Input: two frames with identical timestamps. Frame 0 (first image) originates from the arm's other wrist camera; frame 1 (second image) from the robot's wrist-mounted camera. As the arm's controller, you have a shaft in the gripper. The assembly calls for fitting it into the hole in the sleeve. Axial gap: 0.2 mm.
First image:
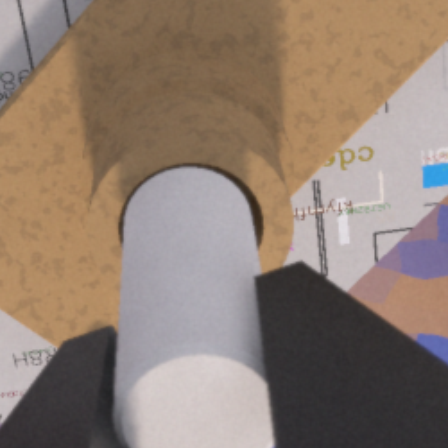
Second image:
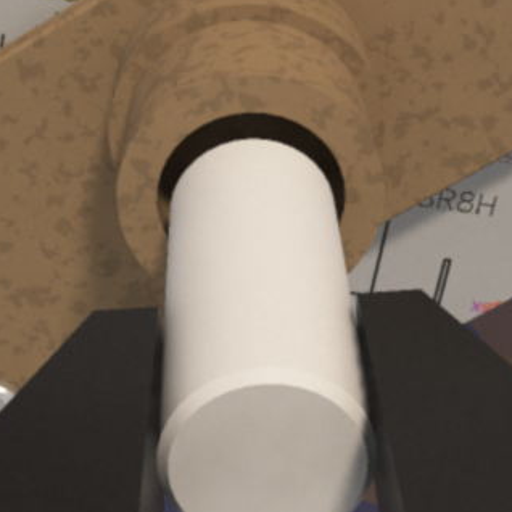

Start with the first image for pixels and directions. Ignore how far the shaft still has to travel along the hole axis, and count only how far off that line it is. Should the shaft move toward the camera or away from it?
away
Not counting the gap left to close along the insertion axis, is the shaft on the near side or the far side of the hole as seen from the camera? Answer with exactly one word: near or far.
near
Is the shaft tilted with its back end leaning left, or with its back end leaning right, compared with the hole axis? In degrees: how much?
0 degrees
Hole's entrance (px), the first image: [191, 229]
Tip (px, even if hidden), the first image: [188, 222]
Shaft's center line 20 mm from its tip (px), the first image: [192, 296]
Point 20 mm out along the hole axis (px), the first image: [196, 304]
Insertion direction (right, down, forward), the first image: [-0.05, -0.40, 0.92]
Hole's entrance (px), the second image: [251, 198]
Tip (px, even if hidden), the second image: [252, 209]
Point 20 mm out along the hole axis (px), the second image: [257, 294]
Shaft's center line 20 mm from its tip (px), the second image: [258, 306]
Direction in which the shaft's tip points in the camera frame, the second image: [-0.05, -0.40, 0.92]
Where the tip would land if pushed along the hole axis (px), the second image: [252, 209]
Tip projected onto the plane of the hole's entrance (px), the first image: [187, 221]
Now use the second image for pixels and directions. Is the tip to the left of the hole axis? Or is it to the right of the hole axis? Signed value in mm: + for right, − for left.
0
